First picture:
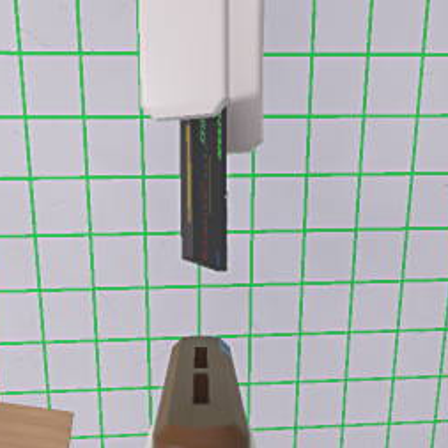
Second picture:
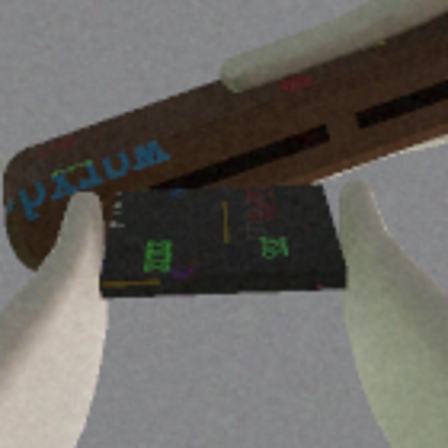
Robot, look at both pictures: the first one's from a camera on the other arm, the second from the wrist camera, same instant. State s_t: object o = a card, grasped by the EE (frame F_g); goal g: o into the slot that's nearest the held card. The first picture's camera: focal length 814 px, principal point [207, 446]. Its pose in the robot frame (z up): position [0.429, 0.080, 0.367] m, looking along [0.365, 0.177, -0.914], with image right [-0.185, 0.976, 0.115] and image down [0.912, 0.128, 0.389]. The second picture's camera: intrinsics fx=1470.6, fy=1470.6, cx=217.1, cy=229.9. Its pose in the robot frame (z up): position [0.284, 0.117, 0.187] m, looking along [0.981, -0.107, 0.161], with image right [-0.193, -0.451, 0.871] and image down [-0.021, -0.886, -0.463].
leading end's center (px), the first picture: [206, 266]
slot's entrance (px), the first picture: [200, 357]
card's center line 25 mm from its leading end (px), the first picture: [204, 125]
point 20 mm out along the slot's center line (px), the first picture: [200, 244]
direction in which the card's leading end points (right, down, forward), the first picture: [0.01, 0.99, 0.12]
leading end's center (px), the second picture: [220, 196]
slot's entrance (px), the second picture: [239, 164]
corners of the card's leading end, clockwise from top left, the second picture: [117, 191], [322, 183], [322, 200], [118, 208]
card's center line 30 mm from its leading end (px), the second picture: [223, 277]
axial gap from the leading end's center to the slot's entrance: 16.1 mm
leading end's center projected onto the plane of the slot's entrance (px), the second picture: [201, 169]
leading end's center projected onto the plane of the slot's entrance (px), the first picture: [206, 352]

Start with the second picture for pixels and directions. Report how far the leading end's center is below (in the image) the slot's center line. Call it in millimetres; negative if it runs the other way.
+0.5

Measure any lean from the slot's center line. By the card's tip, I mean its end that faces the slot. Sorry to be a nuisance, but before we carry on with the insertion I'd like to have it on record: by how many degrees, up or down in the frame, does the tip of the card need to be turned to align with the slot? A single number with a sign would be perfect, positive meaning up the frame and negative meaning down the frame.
-3°

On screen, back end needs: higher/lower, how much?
Higher, 3°

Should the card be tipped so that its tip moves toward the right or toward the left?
Its tip should move toward the left.

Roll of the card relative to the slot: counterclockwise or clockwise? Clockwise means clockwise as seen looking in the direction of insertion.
clockwise

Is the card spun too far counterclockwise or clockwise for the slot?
Clockwise

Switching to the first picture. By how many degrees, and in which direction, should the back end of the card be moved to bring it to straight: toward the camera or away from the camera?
9°, toward the camera
